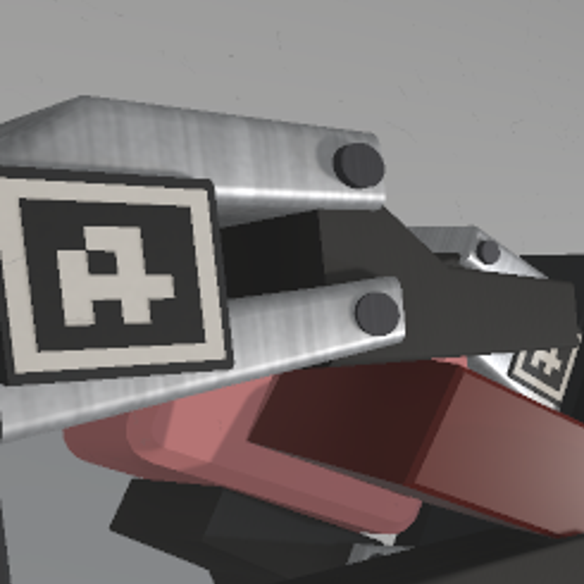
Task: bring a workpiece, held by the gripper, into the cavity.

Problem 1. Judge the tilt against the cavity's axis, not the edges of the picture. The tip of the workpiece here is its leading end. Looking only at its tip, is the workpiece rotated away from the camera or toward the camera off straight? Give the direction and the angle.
Away from the camera, 3°
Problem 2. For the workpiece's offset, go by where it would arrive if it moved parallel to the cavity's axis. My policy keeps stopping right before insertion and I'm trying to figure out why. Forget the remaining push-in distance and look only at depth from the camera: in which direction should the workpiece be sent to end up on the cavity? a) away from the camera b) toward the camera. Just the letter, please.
a
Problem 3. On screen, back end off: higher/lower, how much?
Lower, 8°
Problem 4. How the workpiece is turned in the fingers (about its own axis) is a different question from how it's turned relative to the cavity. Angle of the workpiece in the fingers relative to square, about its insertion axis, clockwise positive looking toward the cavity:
+28°
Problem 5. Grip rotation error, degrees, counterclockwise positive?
-28°
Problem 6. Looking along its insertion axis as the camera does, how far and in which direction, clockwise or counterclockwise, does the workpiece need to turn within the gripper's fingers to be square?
It needs to turn 28° counterclockwise in the fingers.
